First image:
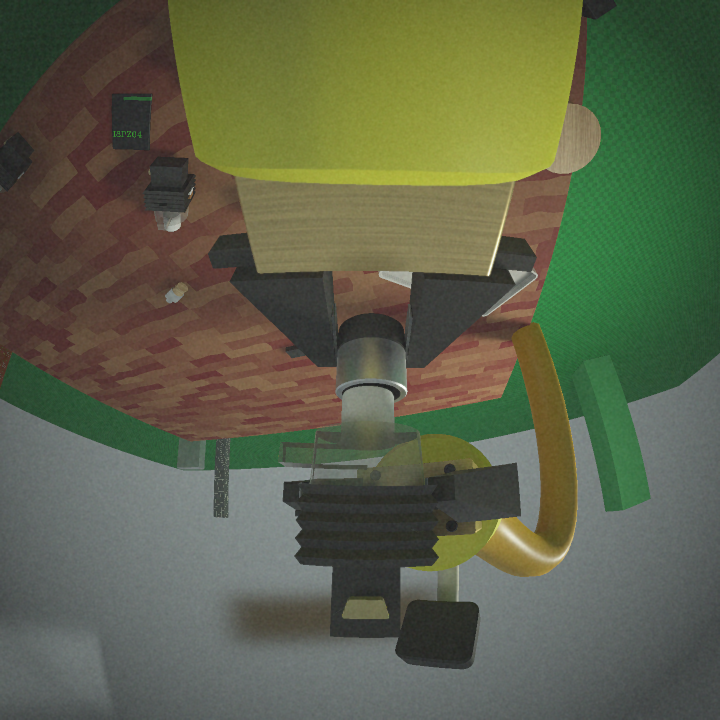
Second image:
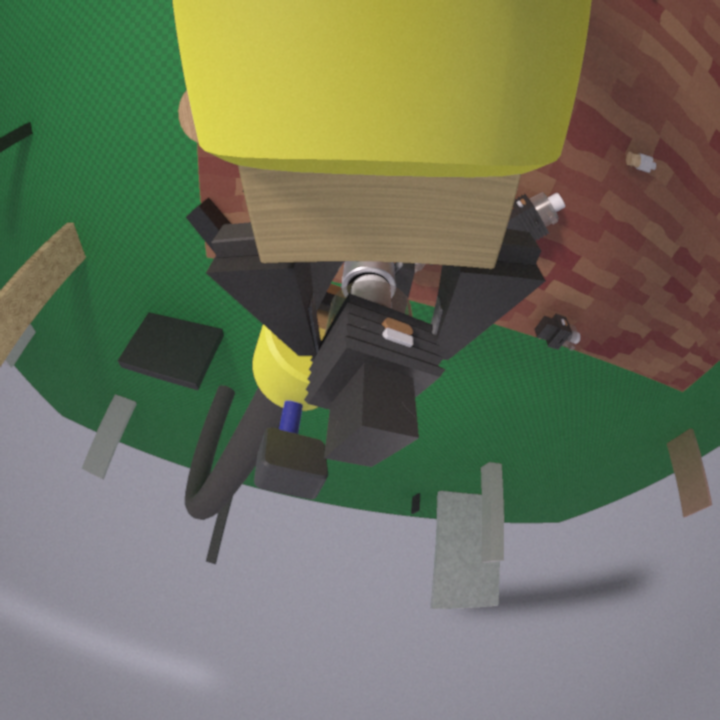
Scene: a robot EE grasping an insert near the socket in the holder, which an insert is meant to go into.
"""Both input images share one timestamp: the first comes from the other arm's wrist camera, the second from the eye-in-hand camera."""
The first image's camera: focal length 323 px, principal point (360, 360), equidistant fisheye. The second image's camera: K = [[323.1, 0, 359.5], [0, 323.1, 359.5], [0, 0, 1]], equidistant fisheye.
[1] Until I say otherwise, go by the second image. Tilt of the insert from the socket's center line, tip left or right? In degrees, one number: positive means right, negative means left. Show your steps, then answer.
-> Tip at (371, 289)
50 mm back along its center line: (369, 391)
If it were straight, that would be at (369, 391)
The difference has a component of 0.0 px left
At about 3.08 px/mm, that's 0.0 / 3.08 = 0.0 mm
Its back end leans asin(0.0 / 50) = 0° that way
Final answer: 0
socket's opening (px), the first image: (371, 394)
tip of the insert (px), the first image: (368, 395)
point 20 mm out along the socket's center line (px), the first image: (370, 456)
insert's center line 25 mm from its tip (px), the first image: (367, 473)
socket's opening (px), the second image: (368, 288)
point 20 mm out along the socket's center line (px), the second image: (367, 323)
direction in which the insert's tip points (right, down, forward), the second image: [0.04, -0.80, 0.60]
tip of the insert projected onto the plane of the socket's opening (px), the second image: (371, 289)
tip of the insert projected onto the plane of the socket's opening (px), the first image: (368, 394)

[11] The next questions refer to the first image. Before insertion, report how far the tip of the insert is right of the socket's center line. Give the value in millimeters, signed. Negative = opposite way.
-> -1.0
